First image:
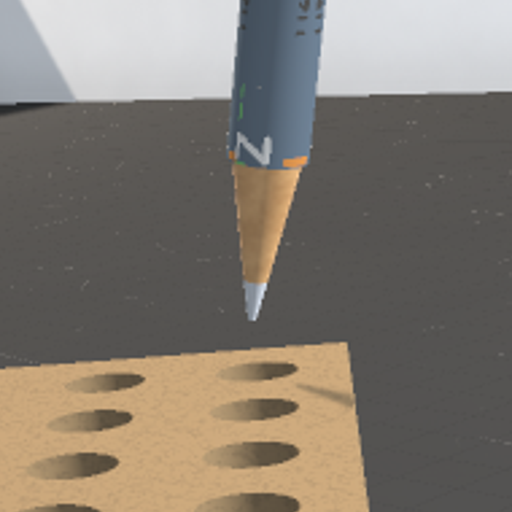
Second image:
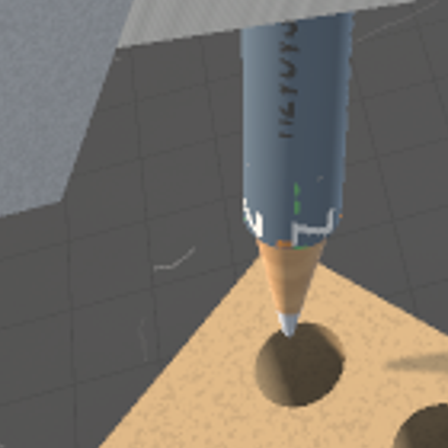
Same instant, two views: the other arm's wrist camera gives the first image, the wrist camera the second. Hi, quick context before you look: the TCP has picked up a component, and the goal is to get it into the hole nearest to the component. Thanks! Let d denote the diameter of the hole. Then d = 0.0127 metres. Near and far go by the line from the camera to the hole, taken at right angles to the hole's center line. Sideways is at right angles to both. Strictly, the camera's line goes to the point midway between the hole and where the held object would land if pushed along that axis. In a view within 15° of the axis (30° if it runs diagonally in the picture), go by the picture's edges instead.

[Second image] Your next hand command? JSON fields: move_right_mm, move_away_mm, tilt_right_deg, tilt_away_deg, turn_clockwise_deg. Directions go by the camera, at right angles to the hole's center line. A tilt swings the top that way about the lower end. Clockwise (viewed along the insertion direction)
{"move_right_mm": 0.0, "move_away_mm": 0.2, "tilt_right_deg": -12, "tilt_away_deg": 0, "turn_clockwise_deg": 0}
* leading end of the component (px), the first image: x=251, y=319
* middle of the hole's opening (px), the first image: x=257, y=371
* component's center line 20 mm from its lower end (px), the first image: x=264, y=193
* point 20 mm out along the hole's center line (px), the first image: x=246, y=244
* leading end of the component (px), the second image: x=288, y=332
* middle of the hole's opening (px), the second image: x=299, y=363
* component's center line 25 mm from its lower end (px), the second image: x=292, y=211
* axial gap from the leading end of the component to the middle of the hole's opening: 8 mm
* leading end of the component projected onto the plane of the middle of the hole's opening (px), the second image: x=300, y=365
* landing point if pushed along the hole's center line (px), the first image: x=256, y=371

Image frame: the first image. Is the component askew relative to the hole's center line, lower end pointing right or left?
left

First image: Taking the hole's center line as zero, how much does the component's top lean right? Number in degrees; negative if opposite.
+9.8

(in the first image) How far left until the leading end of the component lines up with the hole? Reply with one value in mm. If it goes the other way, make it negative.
0
